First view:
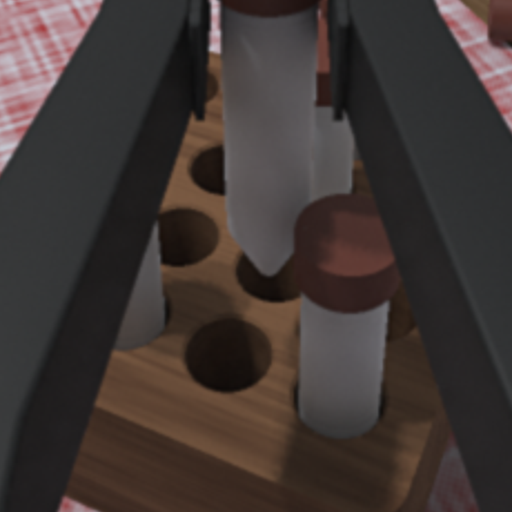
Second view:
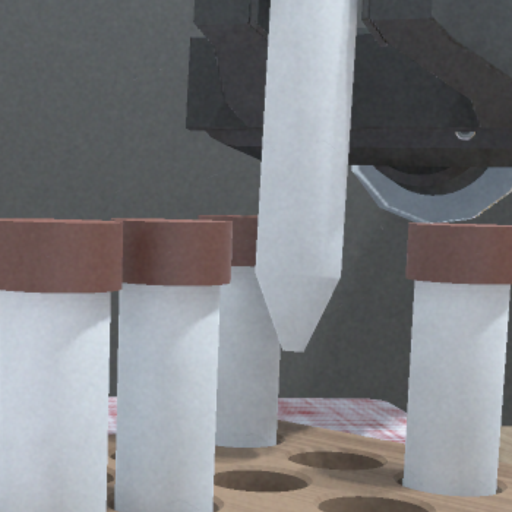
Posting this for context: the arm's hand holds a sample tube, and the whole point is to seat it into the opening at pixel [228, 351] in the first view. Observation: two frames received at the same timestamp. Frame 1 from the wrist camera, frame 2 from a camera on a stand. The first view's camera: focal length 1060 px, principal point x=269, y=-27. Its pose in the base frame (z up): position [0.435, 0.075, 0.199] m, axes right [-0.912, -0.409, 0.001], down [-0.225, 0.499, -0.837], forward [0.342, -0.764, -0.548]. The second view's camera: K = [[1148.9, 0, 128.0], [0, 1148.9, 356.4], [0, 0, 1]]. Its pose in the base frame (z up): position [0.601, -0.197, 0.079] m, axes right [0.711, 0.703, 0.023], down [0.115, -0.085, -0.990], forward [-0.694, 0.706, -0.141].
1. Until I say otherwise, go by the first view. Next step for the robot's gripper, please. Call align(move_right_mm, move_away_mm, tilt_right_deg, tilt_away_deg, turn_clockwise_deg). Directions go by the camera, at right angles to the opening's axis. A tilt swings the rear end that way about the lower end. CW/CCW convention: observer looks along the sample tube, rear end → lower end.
align(-7.4, -3.4, 0, 4, 0)
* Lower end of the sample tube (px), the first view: x=268, y=267
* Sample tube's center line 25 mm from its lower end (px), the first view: x=268, y=170
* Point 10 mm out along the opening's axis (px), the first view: x=227, y=315
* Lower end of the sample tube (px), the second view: x=293, y=350
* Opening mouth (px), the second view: x=335, y=457
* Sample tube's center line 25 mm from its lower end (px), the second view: x=302, y=200
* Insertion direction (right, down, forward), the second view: [-0.02, 0.99, 0.14]
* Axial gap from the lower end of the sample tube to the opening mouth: 18 mm
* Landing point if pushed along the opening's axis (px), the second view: x=288, y=457
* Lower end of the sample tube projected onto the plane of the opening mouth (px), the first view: x=268, y=335
